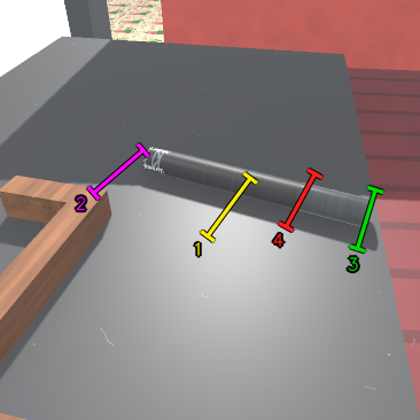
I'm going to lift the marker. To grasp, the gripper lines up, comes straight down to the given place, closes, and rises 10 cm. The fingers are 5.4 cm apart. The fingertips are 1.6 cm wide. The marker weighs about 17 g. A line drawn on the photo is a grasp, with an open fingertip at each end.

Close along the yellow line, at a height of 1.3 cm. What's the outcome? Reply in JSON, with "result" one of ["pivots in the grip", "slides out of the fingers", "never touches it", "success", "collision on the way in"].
{"result": "collision on the way in"}
